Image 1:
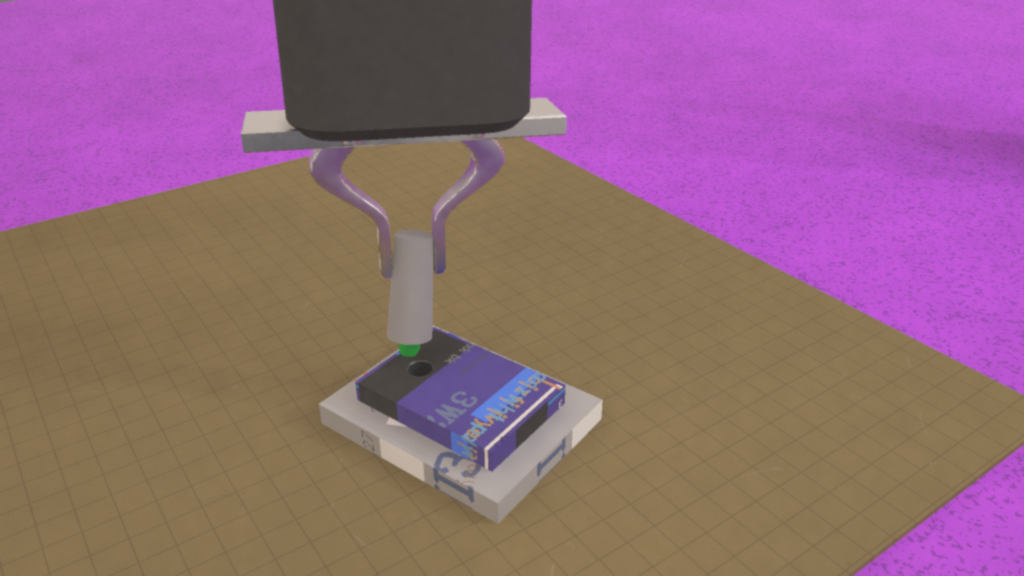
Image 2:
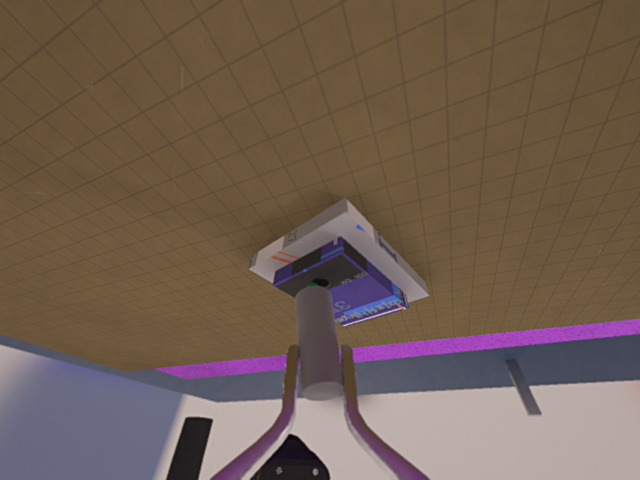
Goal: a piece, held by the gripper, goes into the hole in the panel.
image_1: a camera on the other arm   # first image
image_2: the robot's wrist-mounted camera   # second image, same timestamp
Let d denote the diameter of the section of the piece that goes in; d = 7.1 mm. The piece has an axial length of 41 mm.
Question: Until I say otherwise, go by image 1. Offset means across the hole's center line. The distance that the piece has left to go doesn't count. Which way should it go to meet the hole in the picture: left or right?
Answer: Right
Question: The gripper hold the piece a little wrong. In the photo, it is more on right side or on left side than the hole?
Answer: Left side
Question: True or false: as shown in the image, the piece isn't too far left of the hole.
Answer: False
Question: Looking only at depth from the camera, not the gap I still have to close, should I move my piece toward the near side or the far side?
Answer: Toward the near side.
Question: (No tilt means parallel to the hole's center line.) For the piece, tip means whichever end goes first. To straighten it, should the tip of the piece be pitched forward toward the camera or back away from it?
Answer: The tip should be pitched back away from the camera.
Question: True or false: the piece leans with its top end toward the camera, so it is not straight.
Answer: False
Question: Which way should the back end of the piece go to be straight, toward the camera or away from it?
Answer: Toward the camera, by 12°.
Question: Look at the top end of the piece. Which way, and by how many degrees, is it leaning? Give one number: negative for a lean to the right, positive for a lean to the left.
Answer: -7°
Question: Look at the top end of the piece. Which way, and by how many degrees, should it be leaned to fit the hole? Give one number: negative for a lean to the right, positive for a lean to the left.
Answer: +7°
